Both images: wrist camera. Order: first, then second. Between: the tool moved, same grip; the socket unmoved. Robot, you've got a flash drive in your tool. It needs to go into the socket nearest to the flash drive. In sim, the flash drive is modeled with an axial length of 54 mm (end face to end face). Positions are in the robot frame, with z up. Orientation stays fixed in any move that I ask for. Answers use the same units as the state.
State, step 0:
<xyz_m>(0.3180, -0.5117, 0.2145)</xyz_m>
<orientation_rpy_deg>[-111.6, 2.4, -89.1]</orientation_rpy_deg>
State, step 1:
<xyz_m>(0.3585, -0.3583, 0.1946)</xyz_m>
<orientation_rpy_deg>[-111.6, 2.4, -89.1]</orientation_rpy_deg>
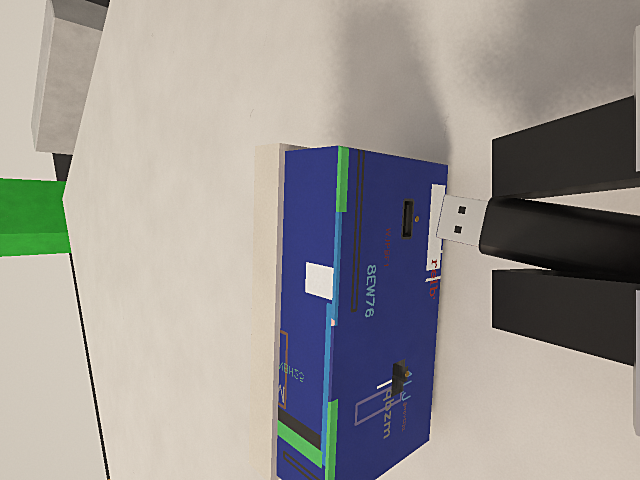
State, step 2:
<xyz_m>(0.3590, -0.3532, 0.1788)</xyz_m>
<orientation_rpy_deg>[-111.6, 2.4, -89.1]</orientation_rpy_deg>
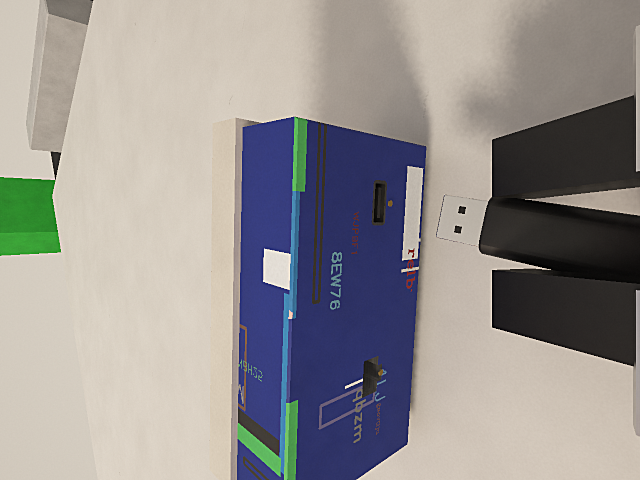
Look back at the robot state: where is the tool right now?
(0.3590, -0.3532, 0.1788)
